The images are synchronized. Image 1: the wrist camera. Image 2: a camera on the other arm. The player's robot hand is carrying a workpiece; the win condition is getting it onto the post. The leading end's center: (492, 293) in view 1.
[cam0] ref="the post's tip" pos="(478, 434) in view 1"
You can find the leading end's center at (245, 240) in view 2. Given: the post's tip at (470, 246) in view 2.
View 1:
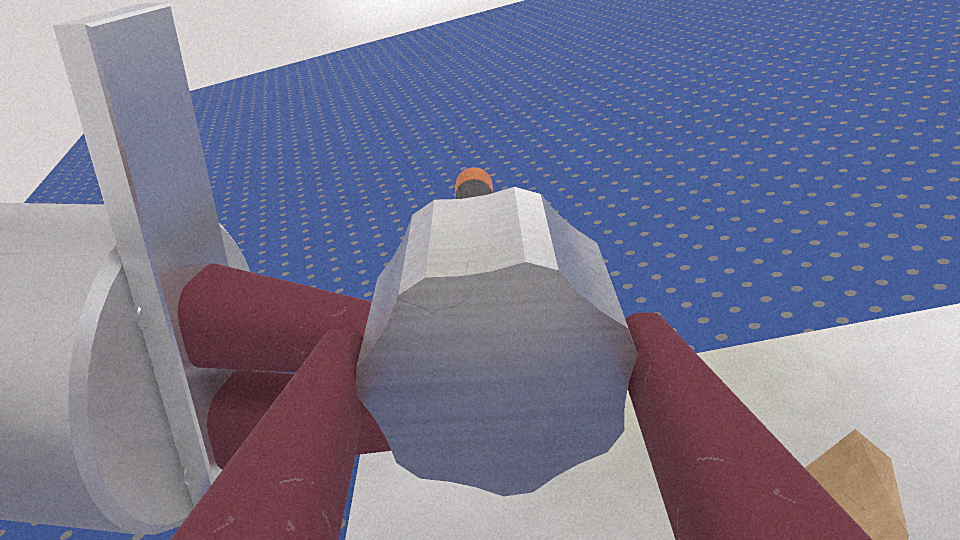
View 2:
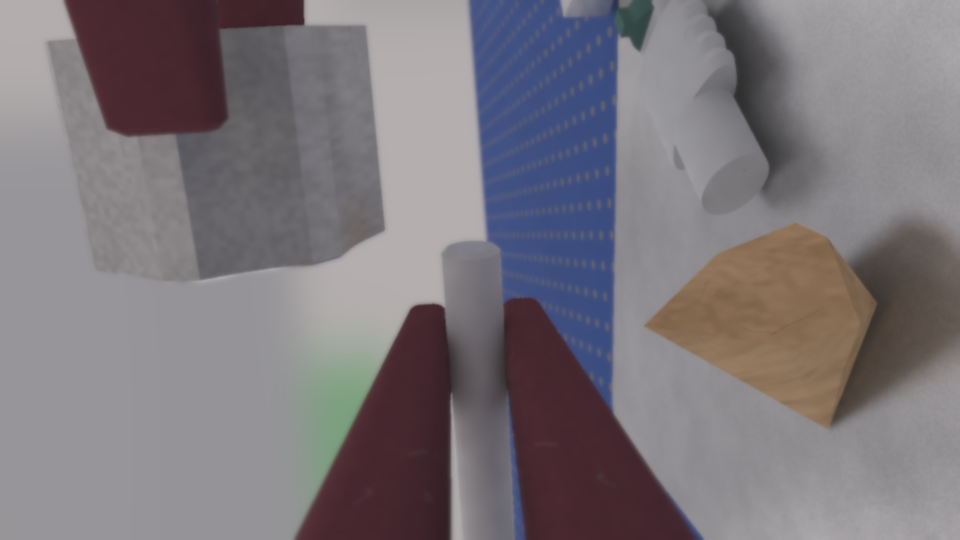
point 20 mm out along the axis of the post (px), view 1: (479, 528)
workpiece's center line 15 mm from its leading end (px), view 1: (495, 349)
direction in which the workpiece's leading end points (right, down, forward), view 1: [-0.01, -0.44, 0.90]
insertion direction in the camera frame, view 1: [-0.01, -0.44, 0.90]
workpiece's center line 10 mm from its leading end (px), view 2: (233, 155)
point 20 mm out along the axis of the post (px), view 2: (459, 64)
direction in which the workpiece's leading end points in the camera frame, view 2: [0.06, 0.96, 0.29]
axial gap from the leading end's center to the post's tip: 1.4 mm
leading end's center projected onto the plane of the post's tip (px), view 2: (247, 252)
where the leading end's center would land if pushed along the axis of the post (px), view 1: (492, 288)
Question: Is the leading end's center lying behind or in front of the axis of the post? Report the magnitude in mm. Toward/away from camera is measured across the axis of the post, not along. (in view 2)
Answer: 7.4 mm behind
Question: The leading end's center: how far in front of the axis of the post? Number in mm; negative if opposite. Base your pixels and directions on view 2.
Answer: -7.4
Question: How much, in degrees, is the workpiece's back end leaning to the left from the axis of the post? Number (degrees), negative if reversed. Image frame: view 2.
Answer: 0.0
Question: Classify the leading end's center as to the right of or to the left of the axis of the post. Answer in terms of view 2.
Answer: left
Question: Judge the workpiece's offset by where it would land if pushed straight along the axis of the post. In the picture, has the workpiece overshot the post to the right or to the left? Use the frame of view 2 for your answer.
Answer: It has overshot to the left.
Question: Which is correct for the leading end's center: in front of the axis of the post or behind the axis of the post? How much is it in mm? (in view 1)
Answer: 26.2 mm in front
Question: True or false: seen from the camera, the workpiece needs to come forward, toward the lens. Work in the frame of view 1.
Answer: False
